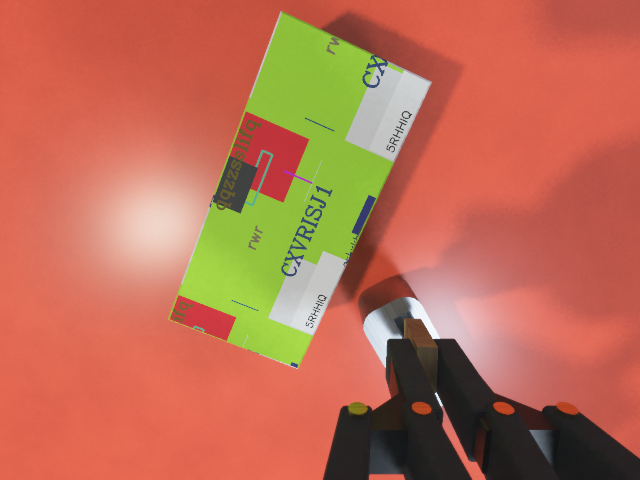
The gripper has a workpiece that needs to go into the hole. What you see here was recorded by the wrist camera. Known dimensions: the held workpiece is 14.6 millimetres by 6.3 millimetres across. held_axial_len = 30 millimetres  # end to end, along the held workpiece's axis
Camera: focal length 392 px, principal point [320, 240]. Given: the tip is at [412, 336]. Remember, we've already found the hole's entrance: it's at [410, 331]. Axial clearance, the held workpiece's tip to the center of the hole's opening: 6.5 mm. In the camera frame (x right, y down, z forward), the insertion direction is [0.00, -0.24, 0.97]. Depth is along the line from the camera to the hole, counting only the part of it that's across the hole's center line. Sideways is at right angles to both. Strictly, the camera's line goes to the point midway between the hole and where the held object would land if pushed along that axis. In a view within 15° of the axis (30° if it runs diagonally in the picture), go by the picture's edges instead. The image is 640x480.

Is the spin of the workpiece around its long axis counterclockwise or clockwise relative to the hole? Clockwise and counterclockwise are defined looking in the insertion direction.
Clockwise
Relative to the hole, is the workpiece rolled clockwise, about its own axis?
Yes
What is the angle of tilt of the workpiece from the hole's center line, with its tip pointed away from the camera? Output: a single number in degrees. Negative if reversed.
10
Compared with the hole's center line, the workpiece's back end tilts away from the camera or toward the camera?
Toward
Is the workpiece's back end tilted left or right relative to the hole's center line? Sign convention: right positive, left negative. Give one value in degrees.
-1
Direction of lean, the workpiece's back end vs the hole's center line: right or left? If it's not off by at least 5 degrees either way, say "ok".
ok
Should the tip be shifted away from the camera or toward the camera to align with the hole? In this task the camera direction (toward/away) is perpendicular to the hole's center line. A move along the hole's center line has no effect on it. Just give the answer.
Away
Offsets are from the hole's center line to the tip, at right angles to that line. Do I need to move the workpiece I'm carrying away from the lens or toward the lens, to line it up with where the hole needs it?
I need to move it away from the lens.
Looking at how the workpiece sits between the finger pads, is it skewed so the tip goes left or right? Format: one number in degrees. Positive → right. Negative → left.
5
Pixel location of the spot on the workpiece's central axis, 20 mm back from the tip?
[421, 356]
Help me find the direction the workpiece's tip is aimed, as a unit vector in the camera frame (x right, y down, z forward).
[0.08, -0.09, 0.99]
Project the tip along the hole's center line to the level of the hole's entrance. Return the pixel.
[408, 329]
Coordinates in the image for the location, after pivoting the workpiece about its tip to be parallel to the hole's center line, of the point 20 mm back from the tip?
[425, 365]
